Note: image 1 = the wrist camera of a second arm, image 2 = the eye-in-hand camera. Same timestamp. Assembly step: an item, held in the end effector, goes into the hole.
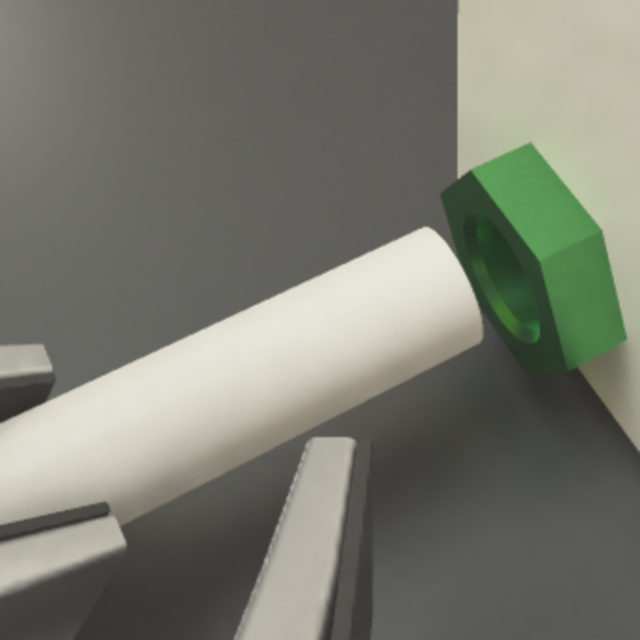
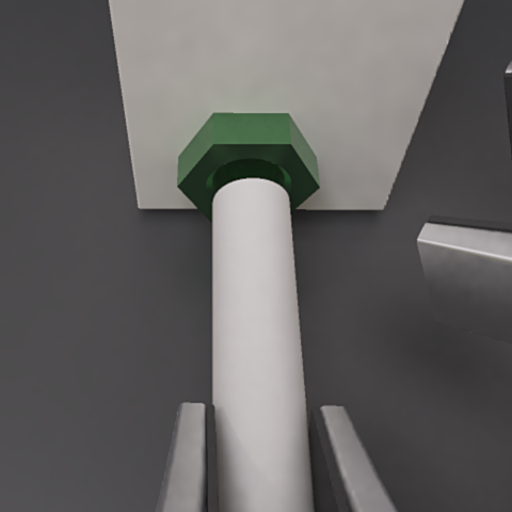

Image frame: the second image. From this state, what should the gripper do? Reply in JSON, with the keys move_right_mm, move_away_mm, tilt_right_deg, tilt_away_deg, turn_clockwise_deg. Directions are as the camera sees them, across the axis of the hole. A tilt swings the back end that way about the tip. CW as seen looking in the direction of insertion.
{"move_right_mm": -0.5, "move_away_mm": 4.5, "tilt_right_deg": 0, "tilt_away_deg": 0, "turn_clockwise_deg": 0}
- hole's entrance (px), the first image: (500, 277)
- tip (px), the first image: (450, 285)
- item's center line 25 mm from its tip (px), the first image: (294, 361)
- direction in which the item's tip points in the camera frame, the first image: [0.86, -0.39, 0.33]
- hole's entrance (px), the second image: (248, 187)
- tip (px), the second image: (250, 203)
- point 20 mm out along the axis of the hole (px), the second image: (250, 251)
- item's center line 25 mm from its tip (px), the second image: (254, 291)
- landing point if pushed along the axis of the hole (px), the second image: (249, 175)
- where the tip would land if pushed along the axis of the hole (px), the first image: (501, 260)

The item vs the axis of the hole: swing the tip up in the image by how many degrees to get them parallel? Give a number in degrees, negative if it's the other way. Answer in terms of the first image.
0
